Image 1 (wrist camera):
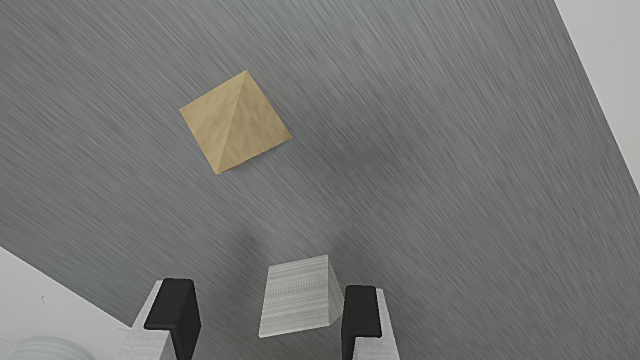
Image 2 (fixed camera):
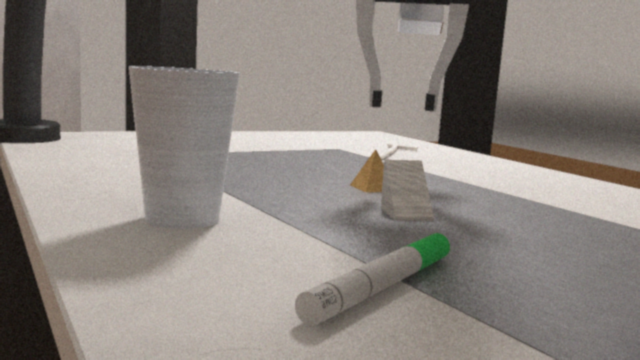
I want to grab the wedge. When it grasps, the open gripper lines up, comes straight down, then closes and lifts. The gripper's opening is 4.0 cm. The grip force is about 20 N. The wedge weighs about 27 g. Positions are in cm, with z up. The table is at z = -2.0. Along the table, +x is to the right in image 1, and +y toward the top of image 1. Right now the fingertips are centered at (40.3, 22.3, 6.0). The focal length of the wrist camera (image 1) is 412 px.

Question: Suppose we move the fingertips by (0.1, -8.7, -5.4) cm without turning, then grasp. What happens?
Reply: It slips out as the fingers close.

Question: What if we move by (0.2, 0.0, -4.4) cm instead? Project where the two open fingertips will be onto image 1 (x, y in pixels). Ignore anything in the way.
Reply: (235, 206) and (344, 211)

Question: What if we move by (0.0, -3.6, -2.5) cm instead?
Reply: (230, 315) and (337, 319)

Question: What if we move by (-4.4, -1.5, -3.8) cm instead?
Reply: (113, 248) and (220, 252)

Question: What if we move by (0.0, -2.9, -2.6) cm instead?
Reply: (229, 300) and (338, 304)

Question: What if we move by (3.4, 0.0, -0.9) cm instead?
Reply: (321, 279) and (456, 284)

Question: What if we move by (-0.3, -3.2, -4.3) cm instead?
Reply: (230, 271) and (329, 275)
